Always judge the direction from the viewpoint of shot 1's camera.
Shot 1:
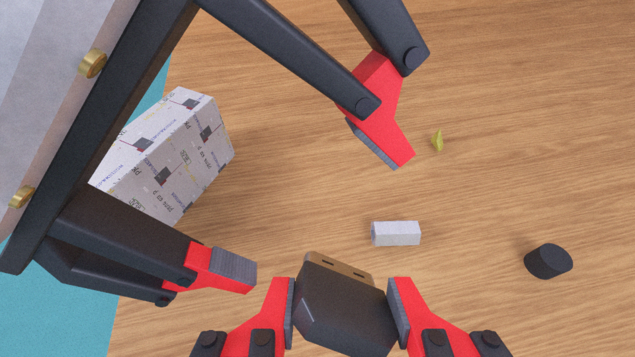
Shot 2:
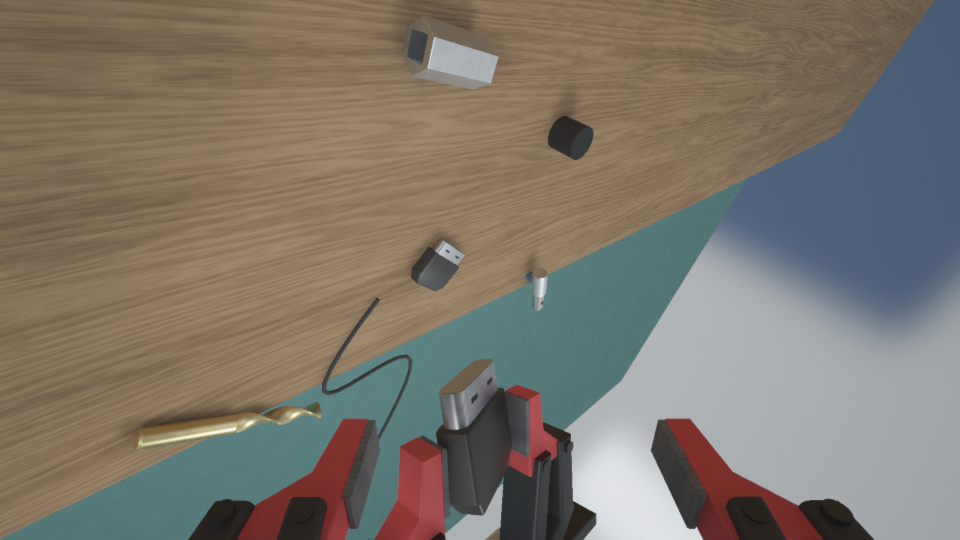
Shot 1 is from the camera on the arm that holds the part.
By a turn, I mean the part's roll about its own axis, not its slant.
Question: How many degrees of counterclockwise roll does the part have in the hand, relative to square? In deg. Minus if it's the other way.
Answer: -25
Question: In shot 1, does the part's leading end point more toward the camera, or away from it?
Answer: away
